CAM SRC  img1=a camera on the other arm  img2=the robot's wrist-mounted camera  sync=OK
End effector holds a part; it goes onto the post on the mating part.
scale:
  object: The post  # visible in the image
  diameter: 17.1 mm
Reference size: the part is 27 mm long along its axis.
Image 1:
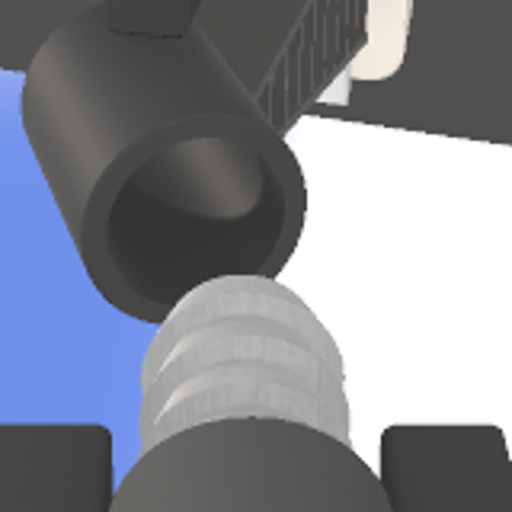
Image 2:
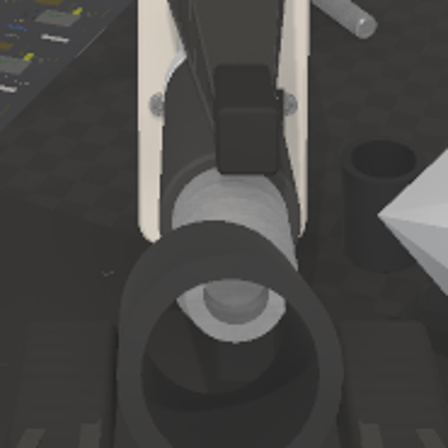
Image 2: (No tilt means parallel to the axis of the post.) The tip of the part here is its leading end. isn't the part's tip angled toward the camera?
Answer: no

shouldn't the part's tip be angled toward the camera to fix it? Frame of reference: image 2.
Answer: yes

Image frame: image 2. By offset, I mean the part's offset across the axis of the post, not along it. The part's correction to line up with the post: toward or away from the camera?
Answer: Away

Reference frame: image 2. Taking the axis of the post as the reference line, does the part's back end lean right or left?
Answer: Right

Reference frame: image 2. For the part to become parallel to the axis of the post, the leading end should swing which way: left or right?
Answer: Right
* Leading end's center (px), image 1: (197, 222)
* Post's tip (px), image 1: (241, 339)
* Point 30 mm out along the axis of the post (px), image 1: (233, 155)
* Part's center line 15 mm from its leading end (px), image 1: (153, 147)
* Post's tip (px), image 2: (236, 294)
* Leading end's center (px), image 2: (212, 316)
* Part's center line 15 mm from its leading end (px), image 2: (221, 344)
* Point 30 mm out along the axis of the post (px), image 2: (247, 431)
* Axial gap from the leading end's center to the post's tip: 13 mm
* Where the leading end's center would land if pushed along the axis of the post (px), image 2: (210, 266)
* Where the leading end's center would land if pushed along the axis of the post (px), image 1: (197, 307)
